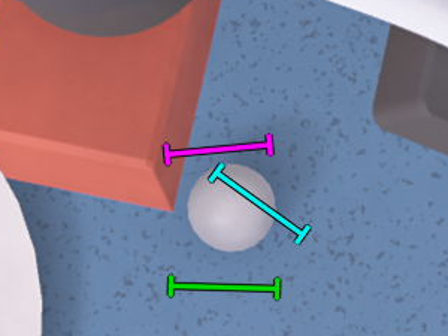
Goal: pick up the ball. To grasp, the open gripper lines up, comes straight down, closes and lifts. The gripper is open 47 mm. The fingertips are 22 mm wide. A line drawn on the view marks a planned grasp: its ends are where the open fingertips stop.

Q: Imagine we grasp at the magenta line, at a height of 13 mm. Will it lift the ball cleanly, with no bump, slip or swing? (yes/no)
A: no
